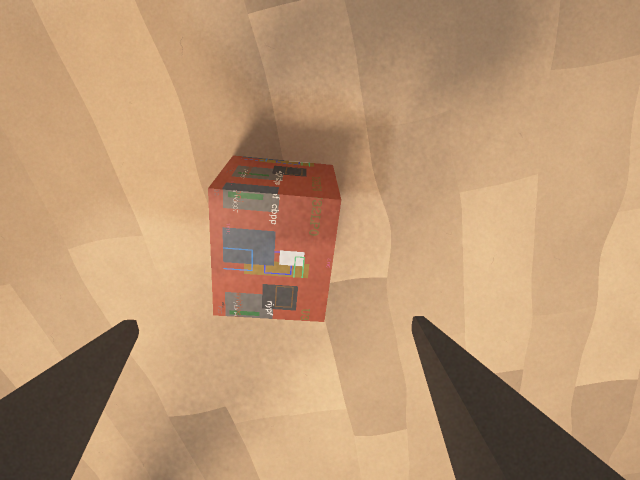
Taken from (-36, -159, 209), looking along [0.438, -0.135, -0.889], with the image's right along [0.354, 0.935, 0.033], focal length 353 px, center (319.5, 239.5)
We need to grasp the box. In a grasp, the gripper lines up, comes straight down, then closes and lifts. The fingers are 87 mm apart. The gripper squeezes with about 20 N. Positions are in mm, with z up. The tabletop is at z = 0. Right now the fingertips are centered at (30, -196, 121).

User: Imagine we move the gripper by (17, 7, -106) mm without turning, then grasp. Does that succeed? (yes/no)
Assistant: no

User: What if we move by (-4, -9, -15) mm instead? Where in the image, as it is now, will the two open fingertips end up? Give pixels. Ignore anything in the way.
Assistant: (127, 294) and (374, 291)

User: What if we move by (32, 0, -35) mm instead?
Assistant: (213, 323) and (408, 321)

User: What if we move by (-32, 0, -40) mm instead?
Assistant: (132, 192) and (364, 191)

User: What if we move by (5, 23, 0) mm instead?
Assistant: (210, 315) and (485, 312)
